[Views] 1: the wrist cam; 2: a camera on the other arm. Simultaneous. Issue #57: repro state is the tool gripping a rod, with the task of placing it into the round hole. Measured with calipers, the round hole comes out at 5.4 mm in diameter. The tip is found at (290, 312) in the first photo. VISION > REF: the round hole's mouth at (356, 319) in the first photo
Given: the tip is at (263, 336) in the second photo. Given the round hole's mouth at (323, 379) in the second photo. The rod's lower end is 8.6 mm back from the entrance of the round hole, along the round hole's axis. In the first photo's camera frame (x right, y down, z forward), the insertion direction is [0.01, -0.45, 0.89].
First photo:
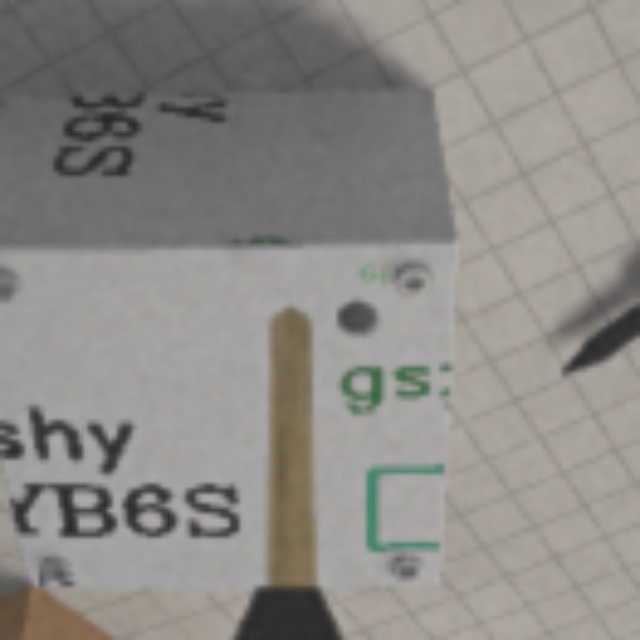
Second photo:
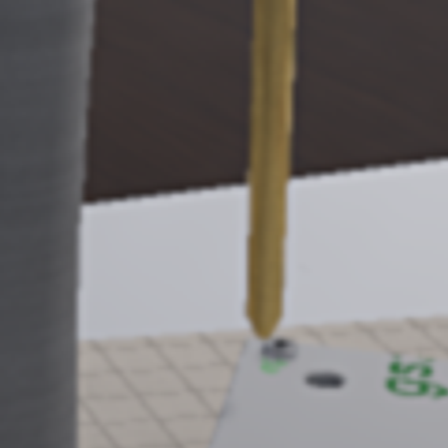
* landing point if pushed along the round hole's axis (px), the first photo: (291, 271)
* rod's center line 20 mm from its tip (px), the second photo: (268, 194)
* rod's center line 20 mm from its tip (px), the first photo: (291, 411)
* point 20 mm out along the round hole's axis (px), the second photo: (339, 243)
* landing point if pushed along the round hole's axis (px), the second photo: (257, 395)
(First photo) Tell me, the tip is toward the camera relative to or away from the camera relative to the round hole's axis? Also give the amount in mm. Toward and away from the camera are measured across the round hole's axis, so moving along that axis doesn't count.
8.1 mm toward
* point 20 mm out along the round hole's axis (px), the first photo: (361, 420)
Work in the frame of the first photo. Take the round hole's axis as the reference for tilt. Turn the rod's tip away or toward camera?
toward
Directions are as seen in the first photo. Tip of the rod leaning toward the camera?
No
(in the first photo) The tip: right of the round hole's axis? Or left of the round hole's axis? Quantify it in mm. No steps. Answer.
8.5 mm left
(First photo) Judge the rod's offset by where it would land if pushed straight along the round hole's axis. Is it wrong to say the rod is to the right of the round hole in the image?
Yes
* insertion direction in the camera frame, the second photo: [-0.02, 0.90, 0.43]
